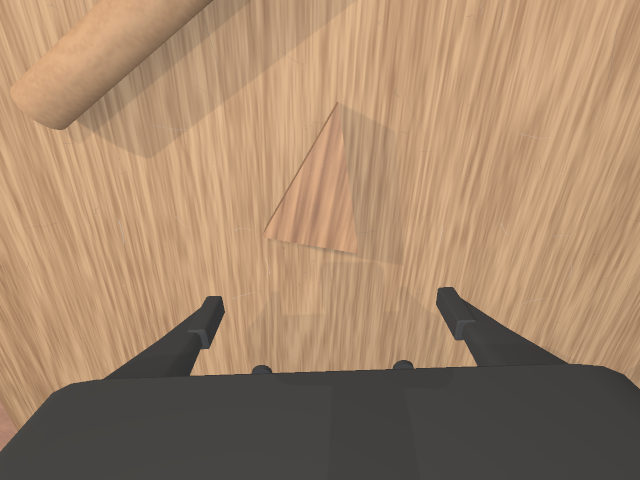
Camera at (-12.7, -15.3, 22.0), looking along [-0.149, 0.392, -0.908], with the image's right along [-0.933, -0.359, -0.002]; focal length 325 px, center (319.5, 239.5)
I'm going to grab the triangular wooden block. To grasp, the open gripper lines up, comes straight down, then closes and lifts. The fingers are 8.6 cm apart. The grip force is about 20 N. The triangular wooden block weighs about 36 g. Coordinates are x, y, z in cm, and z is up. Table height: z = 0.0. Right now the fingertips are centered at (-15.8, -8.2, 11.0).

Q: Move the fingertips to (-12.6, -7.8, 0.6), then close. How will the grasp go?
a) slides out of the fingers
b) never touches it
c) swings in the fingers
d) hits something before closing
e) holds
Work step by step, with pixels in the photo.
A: Open fingertips: (217, 204) and (342, 198)
Their height above the table: 0.6 cm
Way in: a finger hits the triangular wooden block at (344, 210).
Answer: d

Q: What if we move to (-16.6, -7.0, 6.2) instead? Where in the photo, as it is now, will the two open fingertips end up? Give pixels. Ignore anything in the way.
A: (255, 273) and (409, 267)

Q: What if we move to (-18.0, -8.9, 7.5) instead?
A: (288, 263) and (458, 256)

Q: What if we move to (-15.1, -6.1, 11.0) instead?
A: (195, 335) and (396, 328)

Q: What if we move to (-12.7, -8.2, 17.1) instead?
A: (14, 424) and (400, 412)
